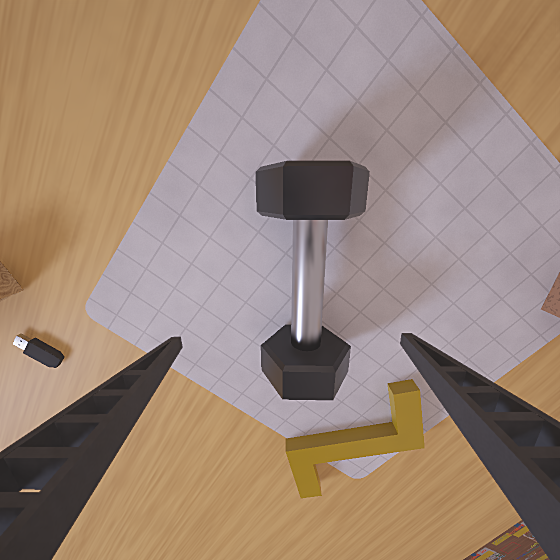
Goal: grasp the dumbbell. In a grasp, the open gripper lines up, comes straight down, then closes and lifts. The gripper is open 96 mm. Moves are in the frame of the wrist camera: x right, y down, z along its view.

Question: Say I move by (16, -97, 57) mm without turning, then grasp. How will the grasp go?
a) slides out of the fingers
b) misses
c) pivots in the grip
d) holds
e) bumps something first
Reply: c

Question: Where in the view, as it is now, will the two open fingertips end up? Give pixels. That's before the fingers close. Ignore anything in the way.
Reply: (238, 177) and (382, 172)

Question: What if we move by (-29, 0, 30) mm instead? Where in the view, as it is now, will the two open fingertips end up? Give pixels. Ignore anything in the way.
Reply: (152, 328) and (322, 325)

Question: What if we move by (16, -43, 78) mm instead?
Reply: (243, 259) and (370, 256)

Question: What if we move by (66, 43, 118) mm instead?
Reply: (304, 356) and (410, 354)

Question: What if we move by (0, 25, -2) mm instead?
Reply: (179, 400) and (403, 399)

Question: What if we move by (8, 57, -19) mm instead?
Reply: (182, 507) and (447, 509)

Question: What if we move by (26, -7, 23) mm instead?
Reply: (247, 318) and (429, 314)

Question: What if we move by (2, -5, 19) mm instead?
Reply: (200, 323) and (386, 320)

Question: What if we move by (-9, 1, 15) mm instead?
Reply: (176, 336) and (368, 333)
